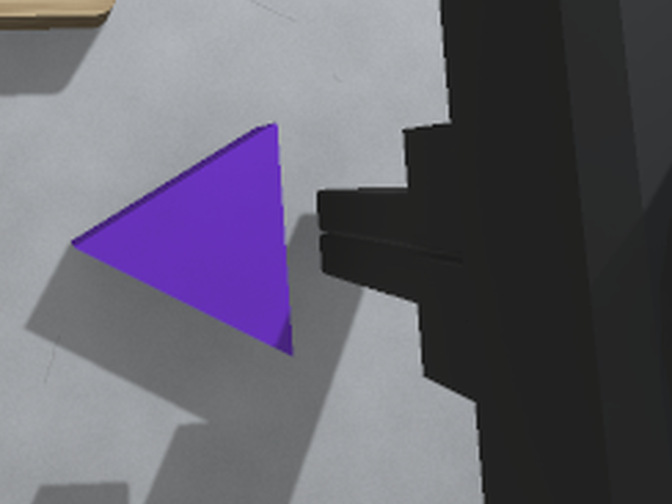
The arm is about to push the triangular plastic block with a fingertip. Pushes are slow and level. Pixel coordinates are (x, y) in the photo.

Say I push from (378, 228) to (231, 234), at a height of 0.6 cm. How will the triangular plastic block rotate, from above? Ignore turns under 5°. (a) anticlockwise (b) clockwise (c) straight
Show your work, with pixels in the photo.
In the photo, it goes mostly left.
The center of mass is at (206, 238). Projected to the push's height, it's at (202, 237).
The push's line passes through the center of mass.
Pushing left, through the center of mass, slides it with almost no turn.
Answer: c
